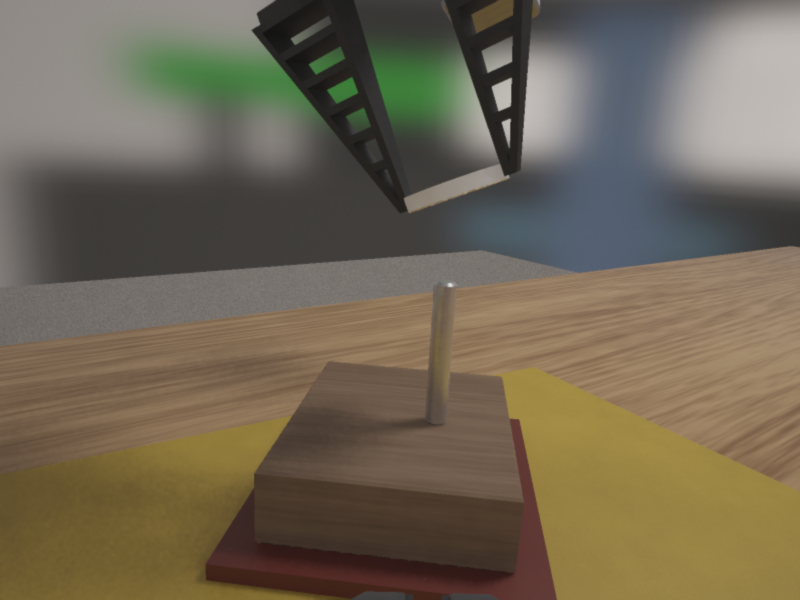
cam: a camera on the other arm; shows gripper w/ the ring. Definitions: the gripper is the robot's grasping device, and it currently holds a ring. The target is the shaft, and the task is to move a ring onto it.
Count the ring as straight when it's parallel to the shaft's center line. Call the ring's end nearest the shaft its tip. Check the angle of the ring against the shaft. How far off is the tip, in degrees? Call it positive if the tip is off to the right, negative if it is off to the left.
+22°
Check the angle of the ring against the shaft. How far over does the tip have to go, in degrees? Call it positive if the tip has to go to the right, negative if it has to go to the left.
-22°
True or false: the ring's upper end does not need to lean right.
false
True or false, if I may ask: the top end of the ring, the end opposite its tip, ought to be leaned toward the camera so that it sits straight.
True
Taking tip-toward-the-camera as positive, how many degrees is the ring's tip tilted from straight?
4 degrees
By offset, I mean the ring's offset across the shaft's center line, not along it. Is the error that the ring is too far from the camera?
Yes
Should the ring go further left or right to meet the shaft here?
left
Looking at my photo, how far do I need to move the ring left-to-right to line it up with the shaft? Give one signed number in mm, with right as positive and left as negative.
-2.1 mm
